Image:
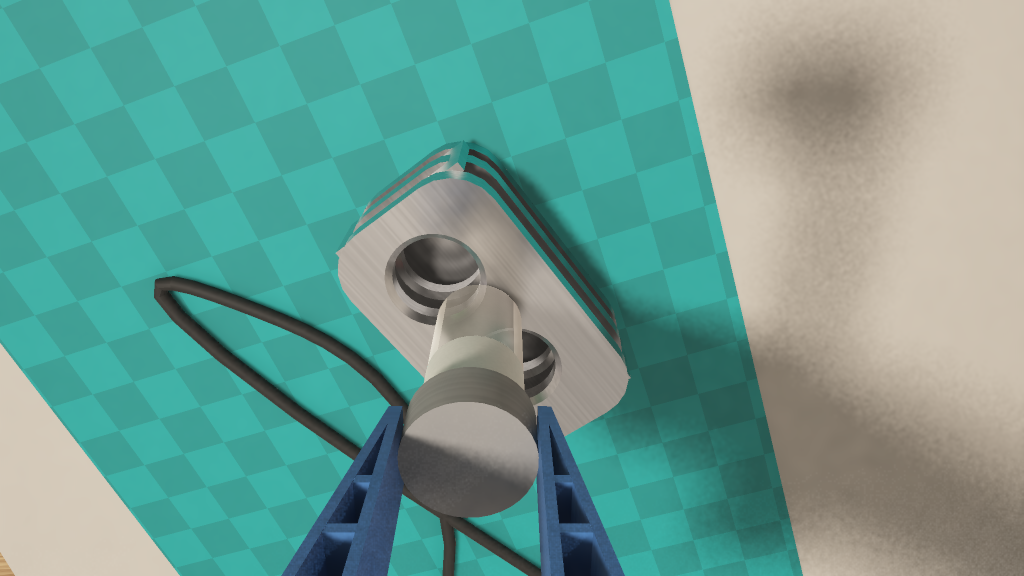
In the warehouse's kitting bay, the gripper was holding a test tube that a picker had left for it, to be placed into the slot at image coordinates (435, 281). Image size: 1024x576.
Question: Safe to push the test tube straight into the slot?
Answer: Not yet. Swing the test tube's rear end 3° farther from the camera, pivoting on its leading end. Shift the test tube 15.0 mm left and 10.6 mm closer to the camera. Then push it straight in.
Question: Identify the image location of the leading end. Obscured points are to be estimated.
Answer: (479, 322)
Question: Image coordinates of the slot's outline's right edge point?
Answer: (479, 289)
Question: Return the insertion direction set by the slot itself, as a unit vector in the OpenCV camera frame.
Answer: [0.02, -0.46, 0.89]
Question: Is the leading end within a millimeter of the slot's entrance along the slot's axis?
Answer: yes
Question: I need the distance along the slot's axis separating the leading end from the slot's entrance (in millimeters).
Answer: 0.8
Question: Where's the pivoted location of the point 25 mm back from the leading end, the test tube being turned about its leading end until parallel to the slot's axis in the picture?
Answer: (474, 367)
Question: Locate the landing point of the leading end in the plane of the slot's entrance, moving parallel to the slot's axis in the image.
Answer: (479, 320)
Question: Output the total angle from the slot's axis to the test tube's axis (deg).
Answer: 3
